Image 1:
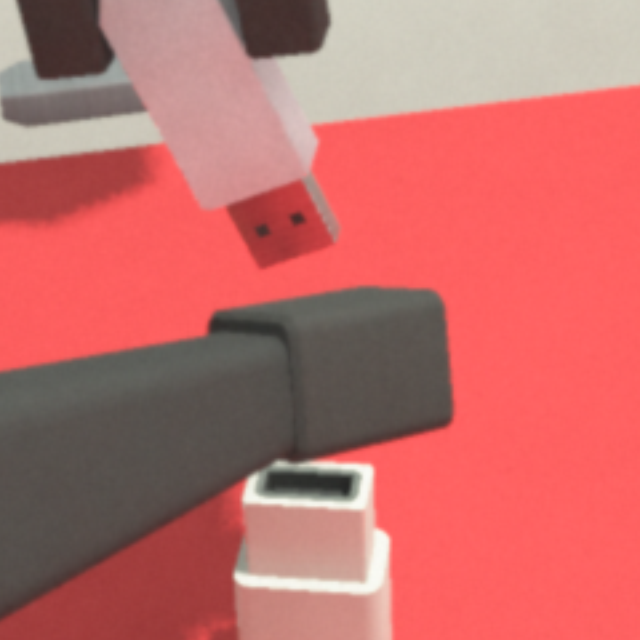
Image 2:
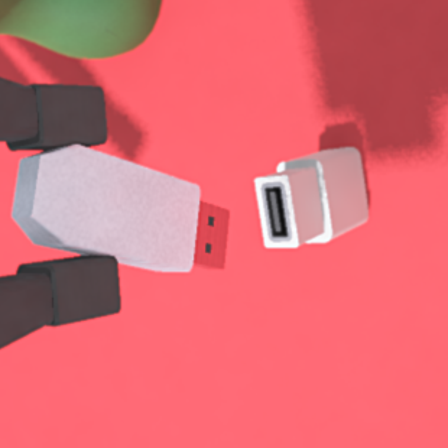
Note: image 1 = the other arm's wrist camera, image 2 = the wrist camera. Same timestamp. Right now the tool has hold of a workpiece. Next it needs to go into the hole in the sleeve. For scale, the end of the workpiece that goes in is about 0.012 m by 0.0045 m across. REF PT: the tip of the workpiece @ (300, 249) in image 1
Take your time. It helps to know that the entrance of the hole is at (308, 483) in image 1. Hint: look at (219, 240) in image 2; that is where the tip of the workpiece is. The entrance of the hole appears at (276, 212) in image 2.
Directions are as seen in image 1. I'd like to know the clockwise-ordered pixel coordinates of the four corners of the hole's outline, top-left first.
(267, 470), (354, 475), (350, 497), (261, 492)
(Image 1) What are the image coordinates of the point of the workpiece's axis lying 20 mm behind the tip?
(235, 128)
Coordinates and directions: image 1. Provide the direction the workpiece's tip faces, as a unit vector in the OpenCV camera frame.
[0.43, 0.84, 0.34]
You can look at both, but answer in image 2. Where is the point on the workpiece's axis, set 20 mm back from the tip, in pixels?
(149, 220)
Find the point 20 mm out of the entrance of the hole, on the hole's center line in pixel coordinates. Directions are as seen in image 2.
(227, 230)
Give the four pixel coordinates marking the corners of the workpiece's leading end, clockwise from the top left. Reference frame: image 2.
(213, 211), (231, 209), (225, 269), (207, 269)
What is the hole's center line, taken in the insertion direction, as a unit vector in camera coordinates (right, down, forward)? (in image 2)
[0.75, -0.18, 0.64]
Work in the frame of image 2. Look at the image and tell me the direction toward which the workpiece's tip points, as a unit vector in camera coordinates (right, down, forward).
[0.77, 0.22, 0.60]
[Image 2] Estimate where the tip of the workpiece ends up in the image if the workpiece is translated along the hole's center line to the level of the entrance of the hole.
(304, 206)
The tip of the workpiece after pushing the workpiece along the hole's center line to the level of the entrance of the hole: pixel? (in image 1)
(311, 447)
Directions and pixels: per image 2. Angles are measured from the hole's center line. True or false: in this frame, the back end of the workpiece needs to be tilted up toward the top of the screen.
False
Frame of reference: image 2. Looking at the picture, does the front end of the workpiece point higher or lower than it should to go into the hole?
lower
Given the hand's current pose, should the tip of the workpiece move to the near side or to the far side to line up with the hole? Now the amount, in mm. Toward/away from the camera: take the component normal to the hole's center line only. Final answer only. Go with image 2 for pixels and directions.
8.2 mm to the far side
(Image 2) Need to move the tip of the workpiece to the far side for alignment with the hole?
Yes
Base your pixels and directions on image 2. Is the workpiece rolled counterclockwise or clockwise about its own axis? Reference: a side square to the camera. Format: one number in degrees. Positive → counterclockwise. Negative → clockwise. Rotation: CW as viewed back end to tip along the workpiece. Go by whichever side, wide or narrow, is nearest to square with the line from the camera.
13
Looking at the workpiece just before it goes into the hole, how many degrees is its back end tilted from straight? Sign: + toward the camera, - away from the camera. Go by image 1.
-4°
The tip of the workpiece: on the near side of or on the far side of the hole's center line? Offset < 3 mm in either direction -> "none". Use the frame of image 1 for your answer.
Far side
